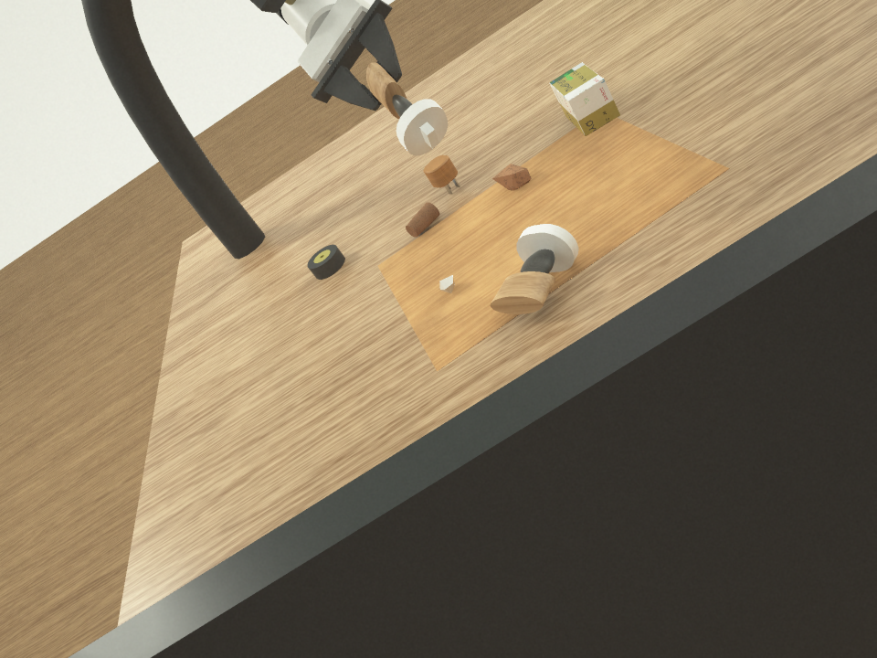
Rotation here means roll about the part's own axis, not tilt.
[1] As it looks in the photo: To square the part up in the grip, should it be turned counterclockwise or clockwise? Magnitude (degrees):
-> counterclockwise, 27 deg

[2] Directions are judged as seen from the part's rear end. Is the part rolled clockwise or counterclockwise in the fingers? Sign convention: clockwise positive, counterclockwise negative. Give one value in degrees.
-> -27
